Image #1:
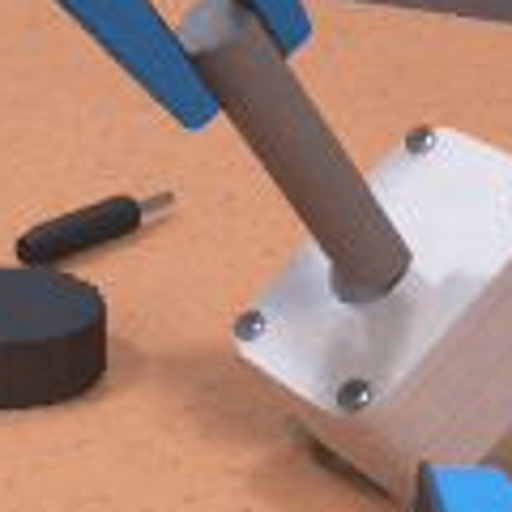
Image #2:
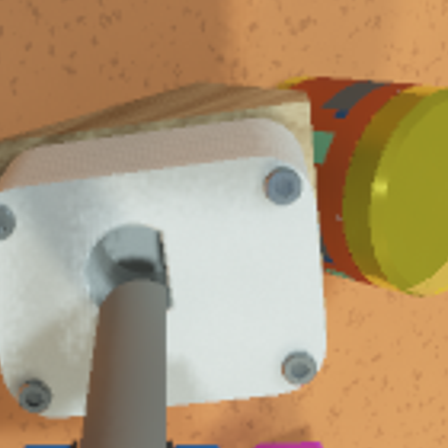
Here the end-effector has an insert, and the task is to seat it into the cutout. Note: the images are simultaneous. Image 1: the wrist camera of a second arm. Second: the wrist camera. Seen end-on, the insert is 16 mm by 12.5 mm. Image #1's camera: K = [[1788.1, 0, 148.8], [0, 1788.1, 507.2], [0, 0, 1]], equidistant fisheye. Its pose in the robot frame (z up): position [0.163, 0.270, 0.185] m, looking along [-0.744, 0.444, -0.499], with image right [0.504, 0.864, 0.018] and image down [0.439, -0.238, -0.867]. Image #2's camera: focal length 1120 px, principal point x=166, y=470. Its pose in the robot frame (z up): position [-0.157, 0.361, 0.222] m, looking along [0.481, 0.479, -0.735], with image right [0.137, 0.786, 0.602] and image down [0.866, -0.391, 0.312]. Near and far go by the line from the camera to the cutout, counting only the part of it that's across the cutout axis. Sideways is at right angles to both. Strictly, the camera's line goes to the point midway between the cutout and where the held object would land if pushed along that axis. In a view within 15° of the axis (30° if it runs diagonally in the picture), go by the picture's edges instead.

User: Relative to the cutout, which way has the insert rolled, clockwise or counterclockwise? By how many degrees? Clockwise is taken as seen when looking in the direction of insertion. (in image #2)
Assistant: clockwise, 7.9°
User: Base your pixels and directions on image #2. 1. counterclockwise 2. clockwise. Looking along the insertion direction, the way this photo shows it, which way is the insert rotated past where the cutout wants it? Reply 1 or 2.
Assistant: 2
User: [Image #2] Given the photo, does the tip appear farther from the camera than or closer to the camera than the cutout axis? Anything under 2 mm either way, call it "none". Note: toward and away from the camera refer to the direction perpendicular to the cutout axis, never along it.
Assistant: farther
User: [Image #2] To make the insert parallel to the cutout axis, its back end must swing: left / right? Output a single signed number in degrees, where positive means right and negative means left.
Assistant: -2.4
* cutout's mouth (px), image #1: x=369, y=265
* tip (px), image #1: x=377, y=255
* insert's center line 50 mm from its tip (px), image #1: x=252, y=71
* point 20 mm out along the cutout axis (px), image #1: x=319, y=200
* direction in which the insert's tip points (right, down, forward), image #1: [0.51, 0.54, 0.68]
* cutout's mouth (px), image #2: x=135, y=274
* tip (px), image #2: x=141, y=321
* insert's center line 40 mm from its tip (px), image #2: x=136, y=423
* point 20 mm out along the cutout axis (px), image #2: x=128, y=314
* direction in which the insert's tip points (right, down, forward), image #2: [0.00, -0.50, 0.87]
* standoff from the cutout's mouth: 6.3 mm
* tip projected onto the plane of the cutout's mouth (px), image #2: x=143, y=309
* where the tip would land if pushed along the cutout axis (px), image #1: x=392, y=275
